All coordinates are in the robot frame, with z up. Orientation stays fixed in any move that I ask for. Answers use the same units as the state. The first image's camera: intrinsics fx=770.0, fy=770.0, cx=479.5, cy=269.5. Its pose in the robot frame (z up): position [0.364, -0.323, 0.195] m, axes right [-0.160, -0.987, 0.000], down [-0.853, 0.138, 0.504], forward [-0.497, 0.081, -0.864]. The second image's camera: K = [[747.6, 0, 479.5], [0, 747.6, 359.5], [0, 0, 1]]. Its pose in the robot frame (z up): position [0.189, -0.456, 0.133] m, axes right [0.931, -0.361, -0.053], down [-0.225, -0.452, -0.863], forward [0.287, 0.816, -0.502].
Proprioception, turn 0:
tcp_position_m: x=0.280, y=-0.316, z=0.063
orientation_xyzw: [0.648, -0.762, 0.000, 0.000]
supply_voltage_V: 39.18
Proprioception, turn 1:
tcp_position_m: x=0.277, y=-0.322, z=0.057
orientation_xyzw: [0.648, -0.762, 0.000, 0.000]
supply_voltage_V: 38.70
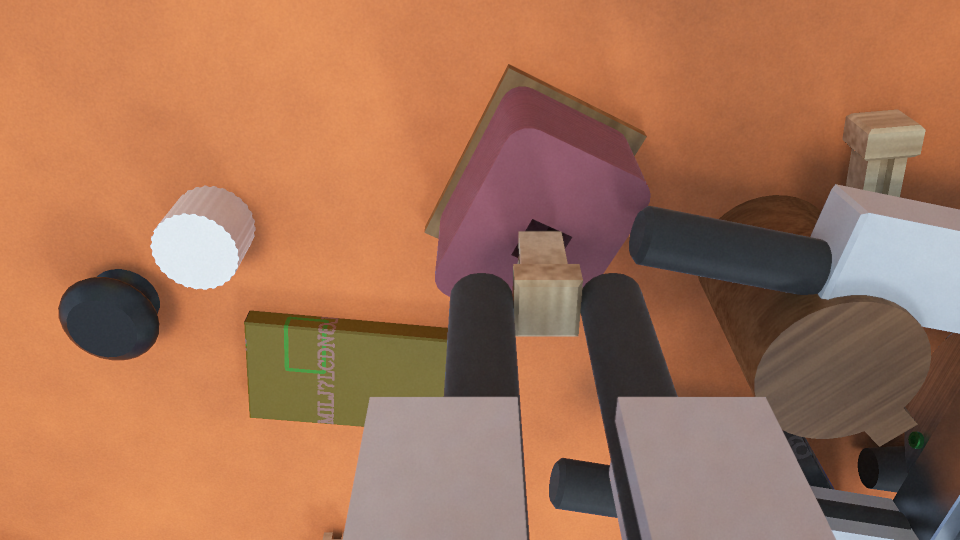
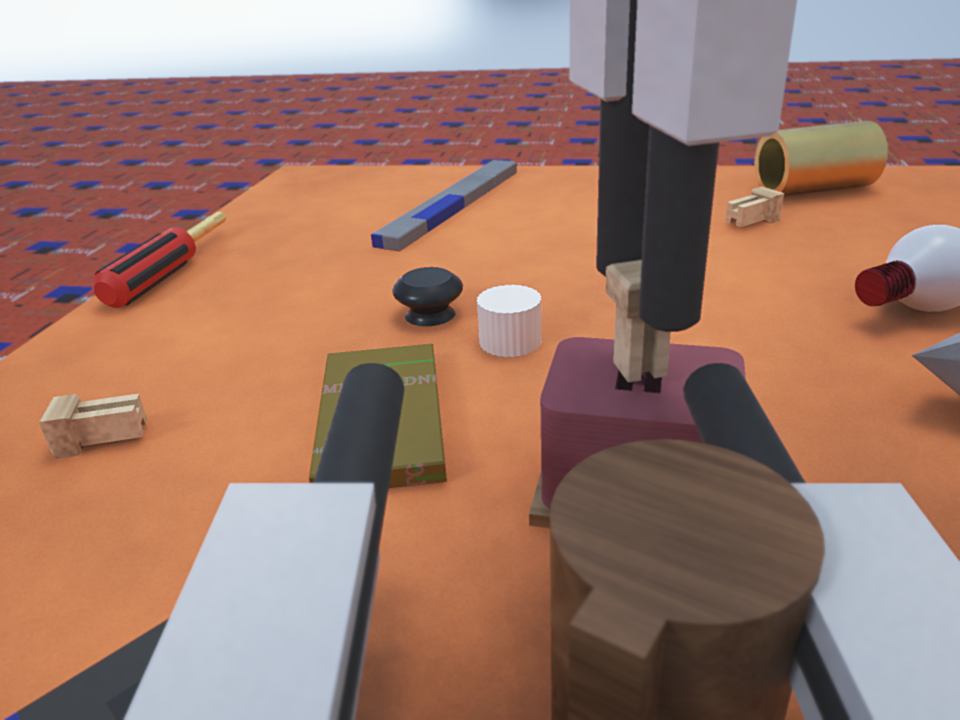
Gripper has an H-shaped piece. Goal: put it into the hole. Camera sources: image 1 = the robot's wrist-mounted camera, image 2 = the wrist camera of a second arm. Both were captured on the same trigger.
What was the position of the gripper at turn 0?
x=0.280, y=-0.316, z=0.063

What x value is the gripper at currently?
0.277 m

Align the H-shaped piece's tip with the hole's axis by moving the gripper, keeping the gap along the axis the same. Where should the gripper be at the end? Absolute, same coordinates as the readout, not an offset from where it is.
x=0.277, y=-0.323, z=0.057
